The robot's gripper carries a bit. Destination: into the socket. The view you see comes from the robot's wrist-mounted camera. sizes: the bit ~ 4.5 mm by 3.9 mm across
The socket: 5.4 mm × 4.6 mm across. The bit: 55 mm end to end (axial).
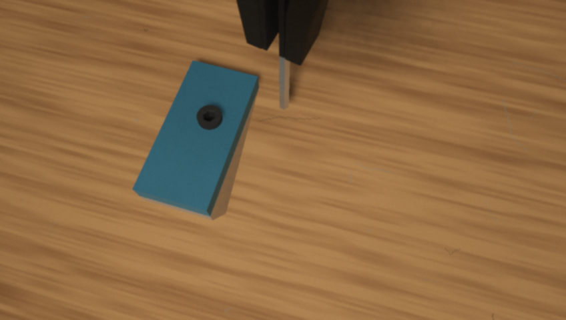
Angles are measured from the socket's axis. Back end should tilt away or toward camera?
toward

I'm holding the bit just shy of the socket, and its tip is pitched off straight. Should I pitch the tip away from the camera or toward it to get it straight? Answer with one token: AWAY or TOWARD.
AWAY

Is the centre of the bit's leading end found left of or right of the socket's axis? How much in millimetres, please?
right, 33 mm

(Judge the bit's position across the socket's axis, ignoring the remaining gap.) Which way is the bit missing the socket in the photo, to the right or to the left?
It's missing it to the right.

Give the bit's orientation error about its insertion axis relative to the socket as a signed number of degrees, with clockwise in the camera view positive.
10.4°

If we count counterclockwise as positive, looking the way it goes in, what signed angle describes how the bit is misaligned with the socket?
-10.4°
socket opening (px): [209, 115]
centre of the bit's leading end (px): [284, 105]
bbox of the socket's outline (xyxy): [203, 110, 214, 120]
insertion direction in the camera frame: [0.00, 0.39, 0.92]
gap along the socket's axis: 2 mm
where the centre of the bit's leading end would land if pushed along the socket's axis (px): [283, 108]
